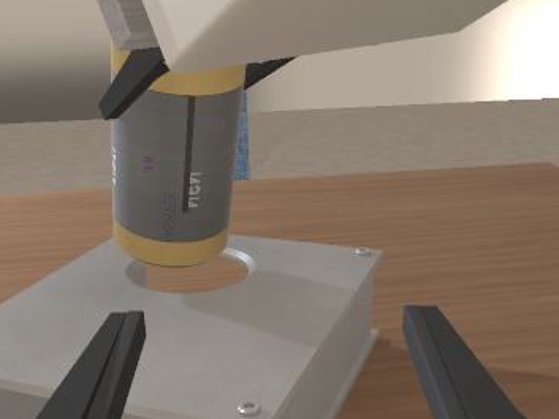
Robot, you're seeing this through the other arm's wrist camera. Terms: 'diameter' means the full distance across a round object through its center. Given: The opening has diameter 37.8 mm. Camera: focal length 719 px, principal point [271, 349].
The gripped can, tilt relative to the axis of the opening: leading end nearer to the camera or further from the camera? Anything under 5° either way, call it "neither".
Further
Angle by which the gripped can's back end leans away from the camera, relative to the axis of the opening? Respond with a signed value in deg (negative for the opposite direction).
-12
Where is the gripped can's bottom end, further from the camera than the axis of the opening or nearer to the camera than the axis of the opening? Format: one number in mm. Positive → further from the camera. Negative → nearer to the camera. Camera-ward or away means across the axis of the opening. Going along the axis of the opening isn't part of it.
-4.2
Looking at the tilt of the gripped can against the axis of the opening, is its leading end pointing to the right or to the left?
Left
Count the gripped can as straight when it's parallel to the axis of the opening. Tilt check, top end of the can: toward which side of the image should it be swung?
Left
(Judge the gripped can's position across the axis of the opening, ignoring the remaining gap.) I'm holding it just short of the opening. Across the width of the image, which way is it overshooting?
To the left.
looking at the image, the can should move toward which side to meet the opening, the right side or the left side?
the right side
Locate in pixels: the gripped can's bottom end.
[170, 240]
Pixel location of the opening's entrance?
[190, 267]
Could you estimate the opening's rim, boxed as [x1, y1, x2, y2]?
[132, 247, 249, 290]
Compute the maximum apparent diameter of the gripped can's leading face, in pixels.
101 px
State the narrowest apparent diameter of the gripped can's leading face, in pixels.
52 px
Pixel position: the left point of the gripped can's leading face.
[119, 238]
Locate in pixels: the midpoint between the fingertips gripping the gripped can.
[169, 101]
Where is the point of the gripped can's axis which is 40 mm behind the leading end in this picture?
[176, 114]
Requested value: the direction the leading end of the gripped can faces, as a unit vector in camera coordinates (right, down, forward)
[-0.13, 0.77, 0.63]
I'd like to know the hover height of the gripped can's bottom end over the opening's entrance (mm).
10.9 mm
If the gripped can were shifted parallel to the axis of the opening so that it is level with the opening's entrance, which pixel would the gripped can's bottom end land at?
[173, 273]
